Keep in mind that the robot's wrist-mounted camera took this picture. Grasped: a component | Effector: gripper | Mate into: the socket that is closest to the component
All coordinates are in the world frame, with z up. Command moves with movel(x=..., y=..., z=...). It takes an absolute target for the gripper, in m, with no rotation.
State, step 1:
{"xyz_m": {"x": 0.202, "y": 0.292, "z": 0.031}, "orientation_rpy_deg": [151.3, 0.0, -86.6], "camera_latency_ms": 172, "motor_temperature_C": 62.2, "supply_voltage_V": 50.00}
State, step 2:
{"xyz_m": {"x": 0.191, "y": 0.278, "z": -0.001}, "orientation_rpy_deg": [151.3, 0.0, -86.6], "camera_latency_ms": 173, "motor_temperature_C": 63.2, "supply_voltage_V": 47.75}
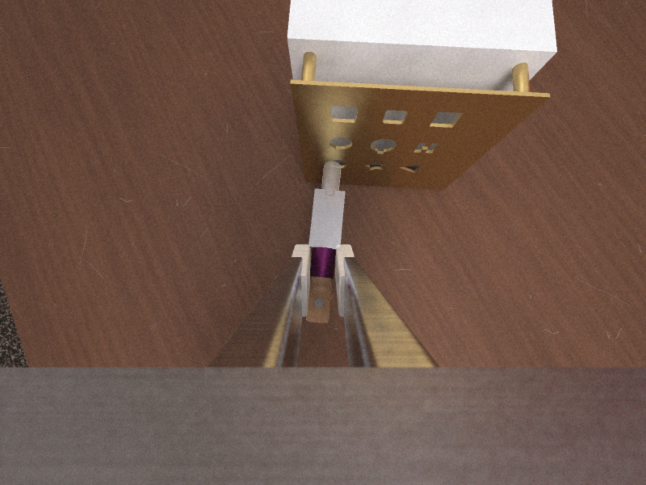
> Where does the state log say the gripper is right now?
{"x": 0.191, "y": 0.278, "z": -0.001}
